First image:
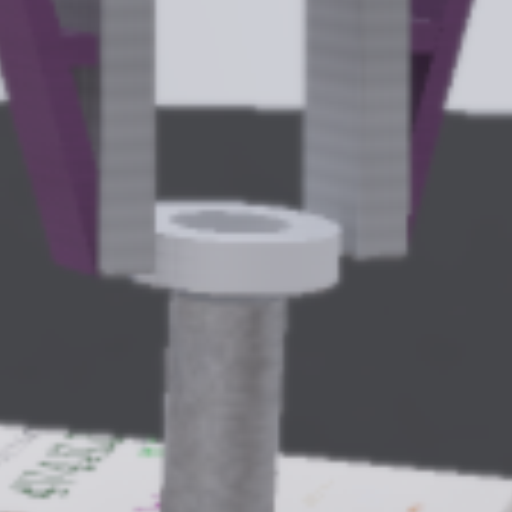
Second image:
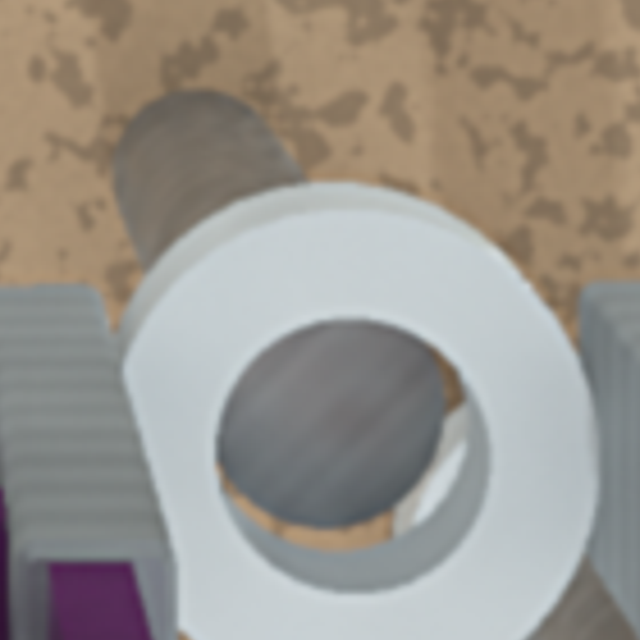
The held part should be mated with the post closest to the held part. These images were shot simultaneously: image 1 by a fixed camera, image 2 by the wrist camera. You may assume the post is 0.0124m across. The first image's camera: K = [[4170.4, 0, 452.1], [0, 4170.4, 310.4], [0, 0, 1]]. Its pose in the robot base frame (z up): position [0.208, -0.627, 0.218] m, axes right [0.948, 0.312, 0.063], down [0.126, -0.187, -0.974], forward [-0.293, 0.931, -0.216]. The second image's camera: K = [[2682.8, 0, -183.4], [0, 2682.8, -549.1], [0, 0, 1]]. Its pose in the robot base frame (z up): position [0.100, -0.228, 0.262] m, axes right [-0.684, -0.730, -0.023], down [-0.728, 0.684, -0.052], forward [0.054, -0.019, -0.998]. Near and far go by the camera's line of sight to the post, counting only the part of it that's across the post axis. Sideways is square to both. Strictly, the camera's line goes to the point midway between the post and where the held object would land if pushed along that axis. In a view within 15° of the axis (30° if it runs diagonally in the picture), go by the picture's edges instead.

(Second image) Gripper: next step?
It's lined up and straight, so push it straight on.
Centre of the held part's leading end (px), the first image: (227, 274)
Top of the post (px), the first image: (228, 292)
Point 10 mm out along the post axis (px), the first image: (233, 200)
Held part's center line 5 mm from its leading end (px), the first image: (230, 228)
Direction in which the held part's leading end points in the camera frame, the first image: [-0.07, 0.98, 0.19]
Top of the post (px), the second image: (323, 406)
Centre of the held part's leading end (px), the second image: (334, 417)
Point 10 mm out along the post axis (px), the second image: (358, 470)
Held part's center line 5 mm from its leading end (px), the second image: (350, 451)
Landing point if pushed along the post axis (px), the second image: (328, 405)
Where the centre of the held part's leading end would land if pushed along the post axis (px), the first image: (226, 292)
